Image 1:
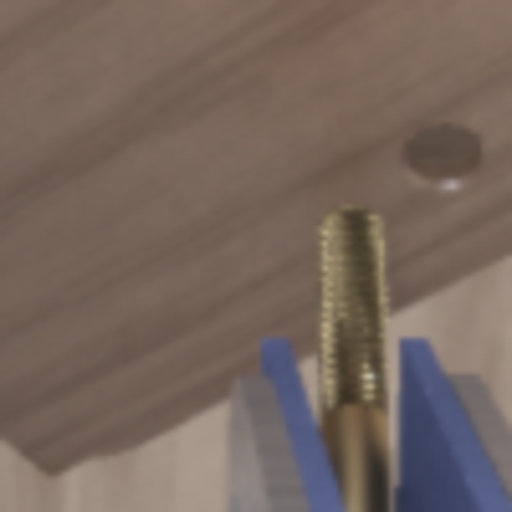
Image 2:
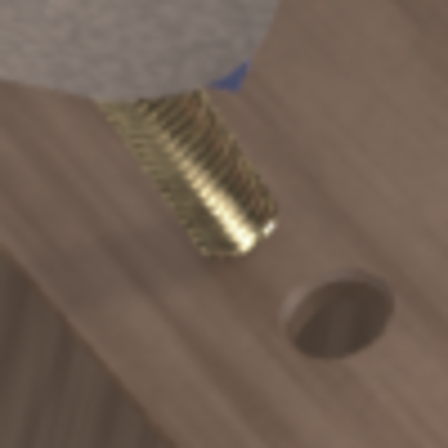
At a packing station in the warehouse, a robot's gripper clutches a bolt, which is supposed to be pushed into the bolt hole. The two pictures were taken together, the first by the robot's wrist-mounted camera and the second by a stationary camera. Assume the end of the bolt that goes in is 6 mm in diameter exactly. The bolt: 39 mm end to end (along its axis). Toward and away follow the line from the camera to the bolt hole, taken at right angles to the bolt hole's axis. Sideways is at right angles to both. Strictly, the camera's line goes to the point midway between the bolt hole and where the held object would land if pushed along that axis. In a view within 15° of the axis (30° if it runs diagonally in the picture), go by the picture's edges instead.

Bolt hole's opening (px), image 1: (443, 157)
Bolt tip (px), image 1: (350, 223)
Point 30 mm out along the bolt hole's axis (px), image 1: (473, 421)
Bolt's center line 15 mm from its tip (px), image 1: (353, 368)
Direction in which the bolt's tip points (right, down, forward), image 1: [0.06, -0.74, 0.67]
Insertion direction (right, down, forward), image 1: [0.05, -0.61, 0.79]
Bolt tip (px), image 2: (237, 225)
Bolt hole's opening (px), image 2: (335, 314)
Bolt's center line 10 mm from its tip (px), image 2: (173, 130)
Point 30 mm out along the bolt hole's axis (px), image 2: (220, 10)
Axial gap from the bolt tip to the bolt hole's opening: 1 mm
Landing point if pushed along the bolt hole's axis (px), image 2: (240, 231)
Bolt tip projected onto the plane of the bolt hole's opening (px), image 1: (349, 218)
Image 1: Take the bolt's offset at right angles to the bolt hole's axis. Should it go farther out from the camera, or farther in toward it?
Farther in toward the camera, 6 mm.
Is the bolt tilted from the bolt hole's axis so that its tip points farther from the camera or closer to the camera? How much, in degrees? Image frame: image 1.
10° closer
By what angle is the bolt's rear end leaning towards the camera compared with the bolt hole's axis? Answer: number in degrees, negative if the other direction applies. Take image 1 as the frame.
-10
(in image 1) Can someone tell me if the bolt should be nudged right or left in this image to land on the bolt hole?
It should be nudged right.
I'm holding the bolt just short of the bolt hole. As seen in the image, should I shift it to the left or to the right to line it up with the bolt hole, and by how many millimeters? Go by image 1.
To the right, 9 mm
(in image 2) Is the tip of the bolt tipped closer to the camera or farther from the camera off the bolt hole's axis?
Closer
